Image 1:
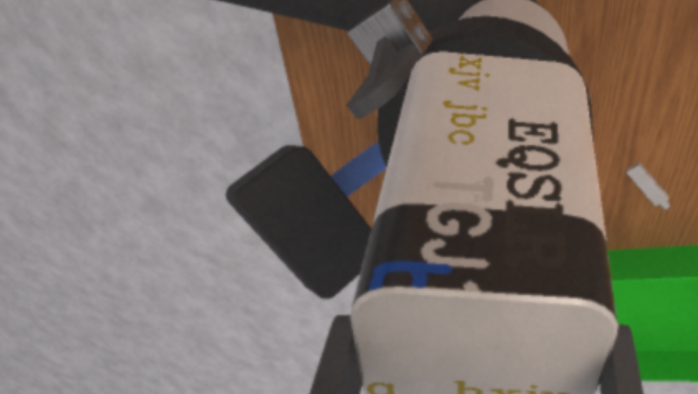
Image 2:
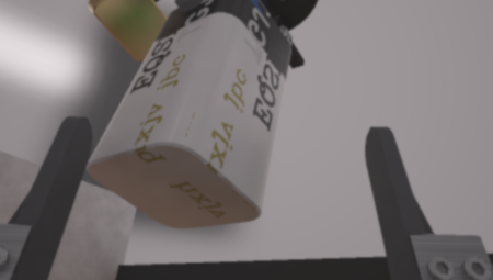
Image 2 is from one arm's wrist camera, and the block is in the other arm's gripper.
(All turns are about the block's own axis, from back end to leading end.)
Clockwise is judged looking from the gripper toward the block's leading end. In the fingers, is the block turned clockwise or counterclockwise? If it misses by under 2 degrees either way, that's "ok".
Clockwise

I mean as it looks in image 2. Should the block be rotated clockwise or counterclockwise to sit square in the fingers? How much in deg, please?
3 degrees clockwise
